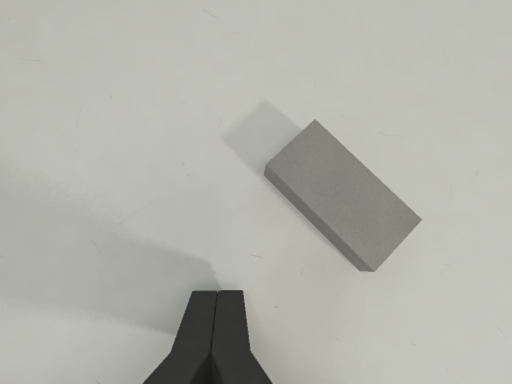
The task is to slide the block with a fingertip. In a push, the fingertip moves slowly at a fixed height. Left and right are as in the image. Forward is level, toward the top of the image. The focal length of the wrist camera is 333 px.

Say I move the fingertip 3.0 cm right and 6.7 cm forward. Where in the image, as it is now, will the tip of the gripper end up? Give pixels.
[294, 145]

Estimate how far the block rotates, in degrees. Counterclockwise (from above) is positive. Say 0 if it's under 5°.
-41
